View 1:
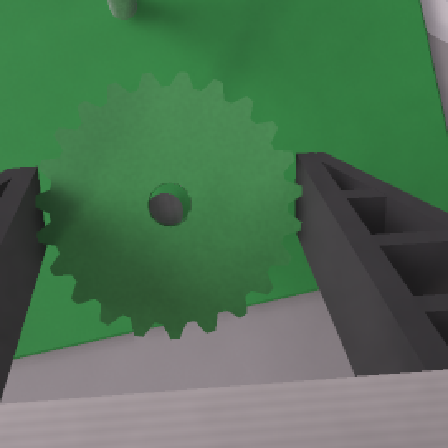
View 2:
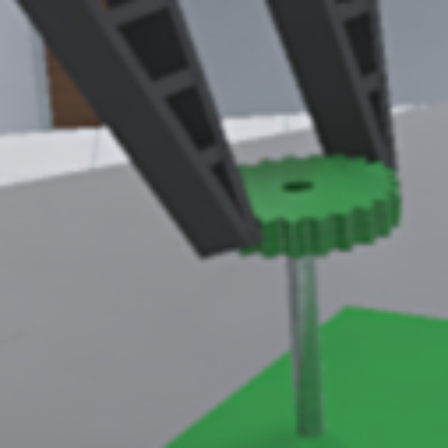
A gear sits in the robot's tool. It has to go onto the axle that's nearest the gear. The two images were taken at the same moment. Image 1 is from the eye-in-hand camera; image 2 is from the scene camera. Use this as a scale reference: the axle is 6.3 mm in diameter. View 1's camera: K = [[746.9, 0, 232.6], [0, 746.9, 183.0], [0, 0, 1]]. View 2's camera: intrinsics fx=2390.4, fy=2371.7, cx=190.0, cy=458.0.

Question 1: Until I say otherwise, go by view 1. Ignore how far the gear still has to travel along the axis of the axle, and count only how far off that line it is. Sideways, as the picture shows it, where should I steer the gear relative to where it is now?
Further left
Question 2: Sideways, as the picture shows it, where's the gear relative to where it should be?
Too far right
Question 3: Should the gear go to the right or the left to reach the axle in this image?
The left
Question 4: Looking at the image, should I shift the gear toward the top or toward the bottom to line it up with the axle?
Shift it toward the bottom of the image.
